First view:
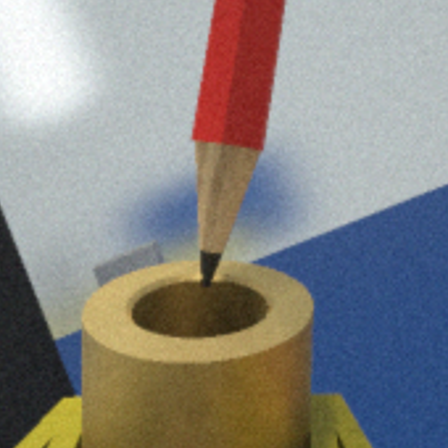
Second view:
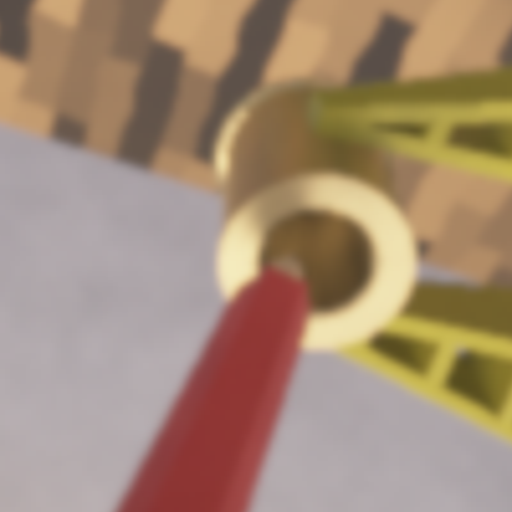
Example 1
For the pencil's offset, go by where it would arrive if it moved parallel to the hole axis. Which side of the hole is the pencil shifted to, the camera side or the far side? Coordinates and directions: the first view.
The far side, 4 mm.
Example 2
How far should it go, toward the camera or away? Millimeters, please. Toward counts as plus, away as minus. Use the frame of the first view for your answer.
+4 mm
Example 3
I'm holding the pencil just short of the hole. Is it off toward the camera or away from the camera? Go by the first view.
It's off away from the camera.
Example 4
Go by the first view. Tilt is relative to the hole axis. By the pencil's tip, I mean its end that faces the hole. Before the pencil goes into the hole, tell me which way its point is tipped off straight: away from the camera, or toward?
Toward
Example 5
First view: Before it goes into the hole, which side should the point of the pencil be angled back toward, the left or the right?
It should be angled back toward the right.
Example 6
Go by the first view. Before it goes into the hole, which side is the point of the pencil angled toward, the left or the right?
It's angled toward the left.
